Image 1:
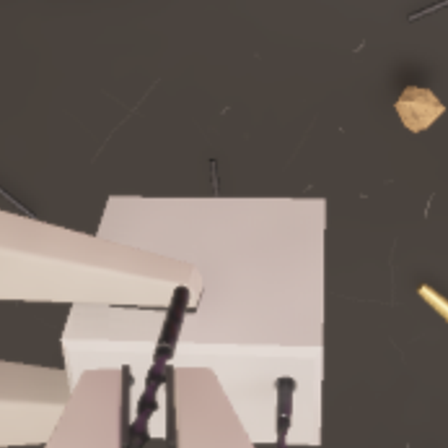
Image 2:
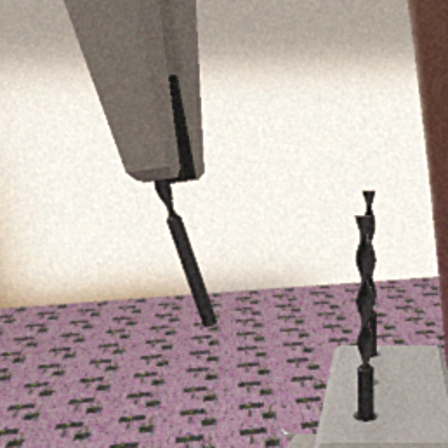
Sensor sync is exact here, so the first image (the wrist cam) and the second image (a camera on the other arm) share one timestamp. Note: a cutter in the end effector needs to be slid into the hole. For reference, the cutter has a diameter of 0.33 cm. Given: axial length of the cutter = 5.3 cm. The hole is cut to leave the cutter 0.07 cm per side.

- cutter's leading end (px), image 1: x=182, y=292
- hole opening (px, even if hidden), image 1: x=203, y=382
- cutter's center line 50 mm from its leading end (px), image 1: x=137, y=442
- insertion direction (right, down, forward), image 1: [0.13, -0.60, 0.79]
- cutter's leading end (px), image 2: x=210, y=325
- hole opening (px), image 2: x=368, y=381
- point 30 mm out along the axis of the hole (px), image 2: x=366, y=248
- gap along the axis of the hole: 14 mm
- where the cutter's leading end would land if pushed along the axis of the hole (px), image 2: x=216, y=382
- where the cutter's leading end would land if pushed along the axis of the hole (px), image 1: x=190, y=250
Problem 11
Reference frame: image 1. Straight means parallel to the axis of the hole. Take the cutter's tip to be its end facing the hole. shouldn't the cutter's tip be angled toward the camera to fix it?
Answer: yes
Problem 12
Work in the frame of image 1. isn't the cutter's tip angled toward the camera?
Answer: no
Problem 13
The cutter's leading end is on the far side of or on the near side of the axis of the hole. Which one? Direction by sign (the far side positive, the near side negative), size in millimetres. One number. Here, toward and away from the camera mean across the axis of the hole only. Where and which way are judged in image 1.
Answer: -33
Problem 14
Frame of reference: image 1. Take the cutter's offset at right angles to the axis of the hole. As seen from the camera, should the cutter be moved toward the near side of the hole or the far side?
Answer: far
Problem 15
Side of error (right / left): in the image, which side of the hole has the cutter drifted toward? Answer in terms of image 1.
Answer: Left
